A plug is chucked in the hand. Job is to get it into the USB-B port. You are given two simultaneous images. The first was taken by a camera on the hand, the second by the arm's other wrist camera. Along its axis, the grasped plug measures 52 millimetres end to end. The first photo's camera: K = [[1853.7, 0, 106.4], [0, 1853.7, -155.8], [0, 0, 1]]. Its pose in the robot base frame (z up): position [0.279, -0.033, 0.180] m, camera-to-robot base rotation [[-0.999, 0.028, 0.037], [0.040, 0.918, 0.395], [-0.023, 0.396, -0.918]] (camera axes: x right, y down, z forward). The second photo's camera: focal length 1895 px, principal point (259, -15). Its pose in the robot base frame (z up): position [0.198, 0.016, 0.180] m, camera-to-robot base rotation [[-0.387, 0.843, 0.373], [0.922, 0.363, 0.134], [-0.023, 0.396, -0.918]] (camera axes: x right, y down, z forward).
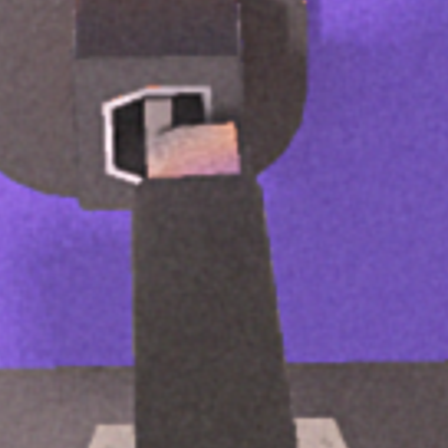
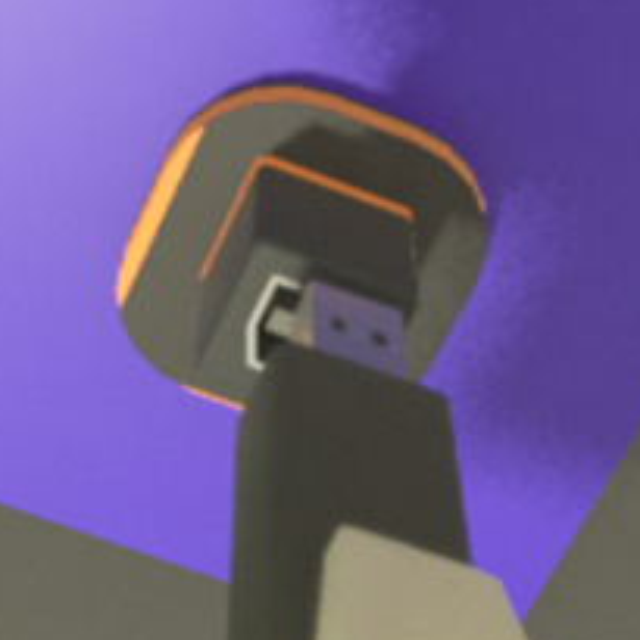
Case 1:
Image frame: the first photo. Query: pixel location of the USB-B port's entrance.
(158, 137)
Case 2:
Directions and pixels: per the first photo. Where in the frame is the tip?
(192, 165)
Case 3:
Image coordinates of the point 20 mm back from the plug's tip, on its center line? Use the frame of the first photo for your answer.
(203, 315)
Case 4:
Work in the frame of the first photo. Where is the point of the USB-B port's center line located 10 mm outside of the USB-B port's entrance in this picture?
(159, 205)
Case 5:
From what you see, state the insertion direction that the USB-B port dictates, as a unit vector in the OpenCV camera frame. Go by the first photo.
[0.02, -0.40, 0.92]
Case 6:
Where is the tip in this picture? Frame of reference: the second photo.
(338, 329)
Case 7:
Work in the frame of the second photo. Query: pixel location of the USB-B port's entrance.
(305, 336)
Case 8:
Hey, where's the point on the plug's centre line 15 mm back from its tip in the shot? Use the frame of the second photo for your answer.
(344, 437)
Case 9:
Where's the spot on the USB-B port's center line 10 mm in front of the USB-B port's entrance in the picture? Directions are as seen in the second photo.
(305, 408)
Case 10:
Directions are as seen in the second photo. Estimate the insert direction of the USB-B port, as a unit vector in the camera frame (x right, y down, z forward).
[0.02, -0.40, 0.92]
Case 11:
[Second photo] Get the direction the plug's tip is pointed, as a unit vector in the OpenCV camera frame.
[0.01, -0.38, 0.93]
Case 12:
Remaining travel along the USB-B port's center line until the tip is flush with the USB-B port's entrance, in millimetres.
1.6 mm
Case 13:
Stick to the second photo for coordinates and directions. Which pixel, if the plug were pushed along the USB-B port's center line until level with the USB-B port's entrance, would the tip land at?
(338, 318)
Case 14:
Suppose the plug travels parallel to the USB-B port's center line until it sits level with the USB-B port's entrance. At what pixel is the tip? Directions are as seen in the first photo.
(191, 155)
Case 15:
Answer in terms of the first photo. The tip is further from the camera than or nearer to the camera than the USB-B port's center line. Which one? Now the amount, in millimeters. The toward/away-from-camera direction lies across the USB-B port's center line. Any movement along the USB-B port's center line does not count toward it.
1.8 mm further
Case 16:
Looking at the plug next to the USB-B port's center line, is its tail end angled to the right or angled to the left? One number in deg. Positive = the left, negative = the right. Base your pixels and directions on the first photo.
-1
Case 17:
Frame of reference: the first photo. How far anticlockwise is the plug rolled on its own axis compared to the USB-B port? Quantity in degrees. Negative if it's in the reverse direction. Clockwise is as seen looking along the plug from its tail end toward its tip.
1
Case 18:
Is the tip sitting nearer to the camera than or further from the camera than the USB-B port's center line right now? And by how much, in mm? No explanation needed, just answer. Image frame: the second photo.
1.8 mm nearer
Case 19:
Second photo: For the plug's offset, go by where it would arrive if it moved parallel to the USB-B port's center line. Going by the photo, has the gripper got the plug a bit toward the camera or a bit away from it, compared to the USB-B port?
A bit toward the camera, 1.8 mm.
